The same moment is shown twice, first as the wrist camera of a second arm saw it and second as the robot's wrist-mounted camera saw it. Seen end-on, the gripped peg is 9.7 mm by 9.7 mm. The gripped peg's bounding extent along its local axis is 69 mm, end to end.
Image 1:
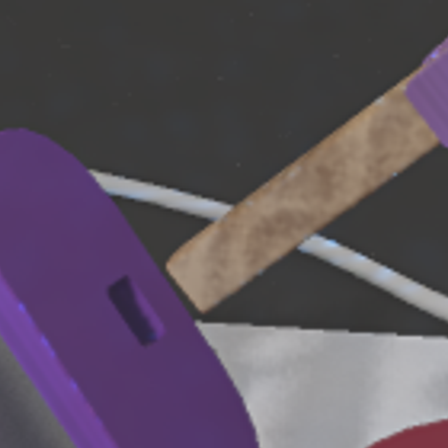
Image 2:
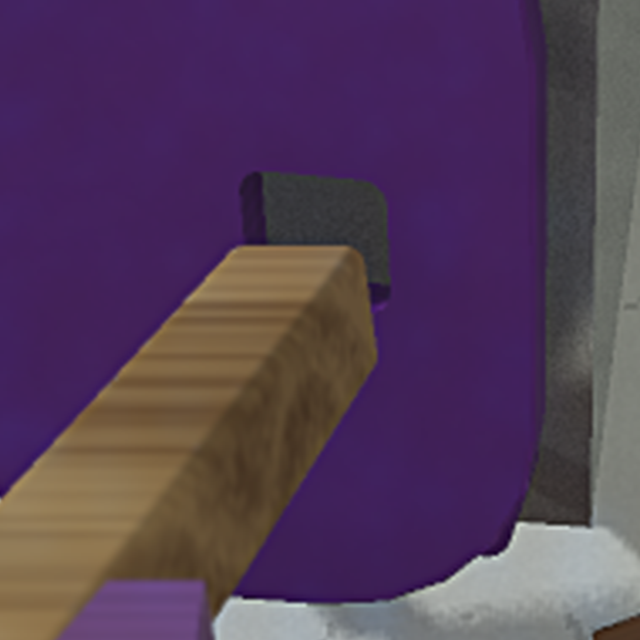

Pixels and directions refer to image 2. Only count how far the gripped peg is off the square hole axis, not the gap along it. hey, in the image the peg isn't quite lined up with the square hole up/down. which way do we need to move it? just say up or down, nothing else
up

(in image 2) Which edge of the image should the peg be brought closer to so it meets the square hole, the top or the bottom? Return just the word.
top

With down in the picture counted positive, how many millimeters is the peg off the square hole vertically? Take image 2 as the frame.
1 mm

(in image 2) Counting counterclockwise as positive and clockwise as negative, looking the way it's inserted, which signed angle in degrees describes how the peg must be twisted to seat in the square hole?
-5°

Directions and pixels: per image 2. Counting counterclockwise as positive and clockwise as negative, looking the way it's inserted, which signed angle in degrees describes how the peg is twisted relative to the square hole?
5°

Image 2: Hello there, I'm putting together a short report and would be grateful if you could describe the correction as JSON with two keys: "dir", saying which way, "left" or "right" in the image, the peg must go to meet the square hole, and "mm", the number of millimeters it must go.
{"dir": "left", "mm": 2}

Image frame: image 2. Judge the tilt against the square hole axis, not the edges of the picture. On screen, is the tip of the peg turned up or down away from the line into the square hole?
down
